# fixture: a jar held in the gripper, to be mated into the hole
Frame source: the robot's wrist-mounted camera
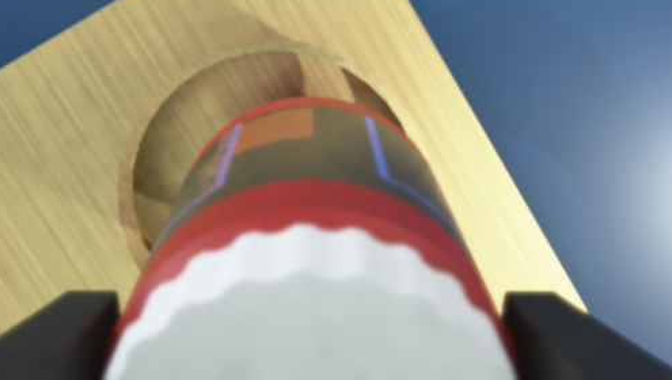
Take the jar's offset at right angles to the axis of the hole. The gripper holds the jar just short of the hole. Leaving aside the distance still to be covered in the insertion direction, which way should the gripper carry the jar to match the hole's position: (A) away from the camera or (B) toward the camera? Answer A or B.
A

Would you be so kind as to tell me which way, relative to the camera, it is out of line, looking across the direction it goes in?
Toward the camera

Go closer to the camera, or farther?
Farther.

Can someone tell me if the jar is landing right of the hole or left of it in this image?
It's landing right of it.

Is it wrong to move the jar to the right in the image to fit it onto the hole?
Yes
